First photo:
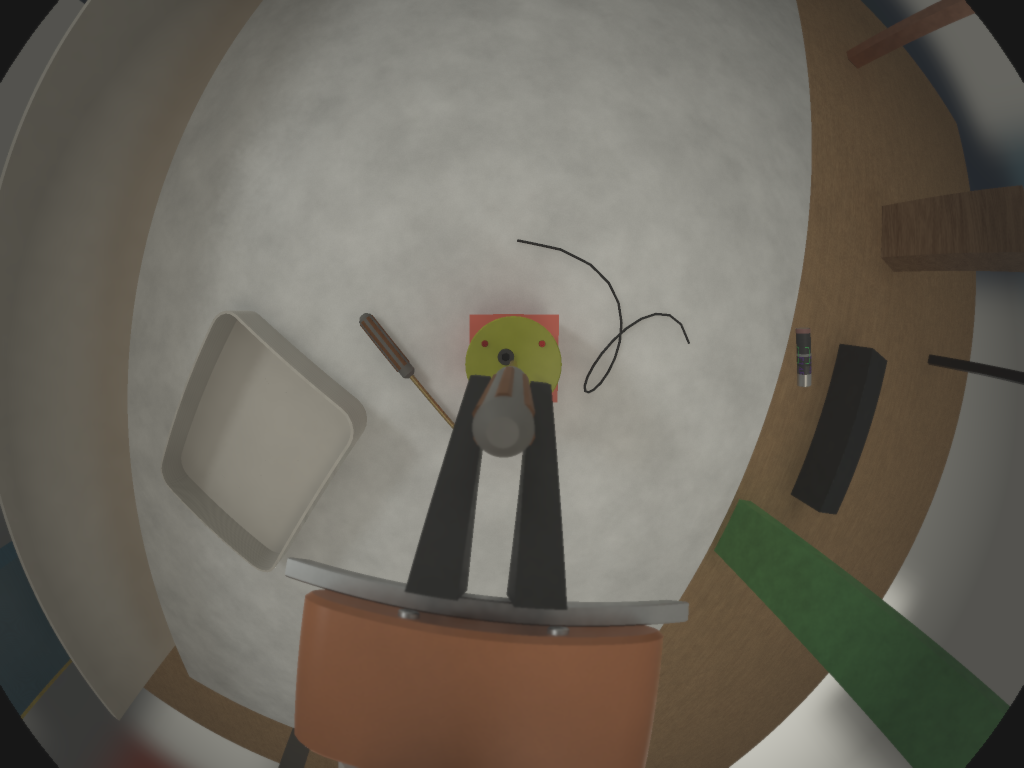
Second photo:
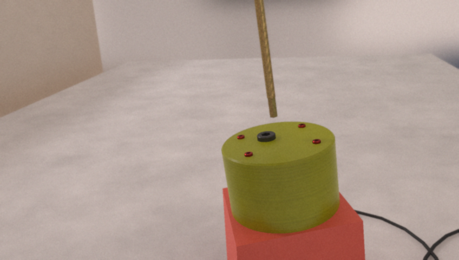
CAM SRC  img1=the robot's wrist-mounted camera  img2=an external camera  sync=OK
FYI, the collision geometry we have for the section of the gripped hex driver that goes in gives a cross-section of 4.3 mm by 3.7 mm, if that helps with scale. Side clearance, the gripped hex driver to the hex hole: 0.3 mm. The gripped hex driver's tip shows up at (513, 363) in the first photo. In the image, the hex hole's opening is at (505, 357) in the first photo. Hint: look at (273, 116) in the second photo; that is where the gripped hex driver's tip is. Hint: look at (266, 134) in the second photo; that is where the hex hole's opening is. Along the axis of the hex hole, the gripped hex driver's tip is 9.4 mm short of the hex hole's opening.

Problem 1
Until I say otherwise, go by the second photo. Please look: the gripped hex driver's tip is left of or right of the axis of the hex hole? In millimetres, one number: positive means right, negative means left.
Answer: +5.0
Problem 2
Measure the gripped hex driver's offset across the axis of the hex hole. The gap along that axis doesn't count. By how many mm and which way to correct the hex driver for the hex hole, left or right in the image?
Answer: 5.0 mm left
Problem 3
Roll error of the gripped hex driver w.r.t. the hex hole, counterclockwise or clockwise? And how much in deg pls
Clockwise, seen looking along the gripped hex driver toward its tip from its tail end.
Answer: Can't tell exactly from this view: somewhere between 17.0 degrees clockwise and 15.0 degrees counterclockwise. I'd look again from closer, or from another side.
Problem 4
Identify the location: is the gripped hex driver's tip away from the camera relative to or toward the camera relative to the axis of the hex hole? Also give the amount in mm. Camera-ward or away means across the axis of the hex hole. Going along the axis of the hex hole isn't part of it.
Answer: toward, 1.7 mm
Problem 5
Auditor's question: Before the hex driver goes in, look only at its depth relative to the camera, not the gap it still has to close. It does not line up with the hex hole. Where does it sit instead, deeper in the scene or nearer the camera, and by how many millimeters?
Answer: Nearer the camera, 1.7 mm
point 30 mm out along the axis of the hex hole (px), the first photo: (503, 363)
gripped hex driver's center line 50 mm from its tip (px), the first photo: (511, 374)
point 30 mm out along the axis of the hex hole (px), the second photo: (258, 77)
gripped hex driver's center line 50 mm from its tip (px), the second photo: (260, 14)
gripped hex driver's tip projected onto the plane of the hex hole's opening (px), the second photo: (275, 134)
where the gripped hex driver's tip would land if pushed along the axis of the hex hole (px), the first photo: (513, 361)
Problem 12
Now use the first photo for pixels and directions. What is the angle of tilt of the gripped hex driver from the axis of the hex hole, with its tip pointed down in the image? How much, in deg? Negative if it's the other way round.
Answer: +1.1
